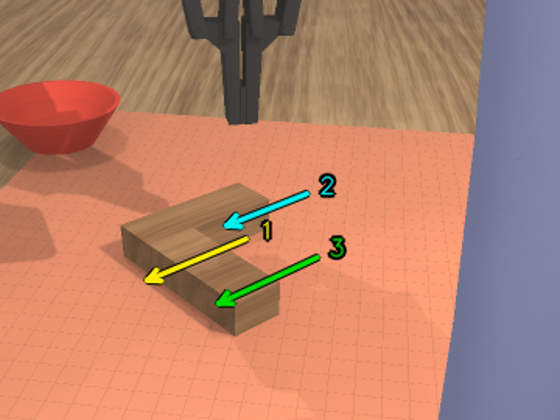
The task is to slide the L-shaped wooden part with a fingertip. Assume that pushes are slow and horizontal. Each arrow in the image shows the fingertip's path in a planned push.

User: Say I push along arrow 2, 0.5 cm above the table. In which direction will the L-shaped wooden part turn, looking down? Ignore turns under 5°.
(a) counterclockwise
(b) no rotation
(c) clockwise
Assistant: a

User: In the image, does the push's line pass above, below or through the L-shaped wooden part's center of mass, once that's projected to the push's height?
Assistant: Above it

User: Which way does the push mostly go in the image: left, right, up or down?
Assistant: left
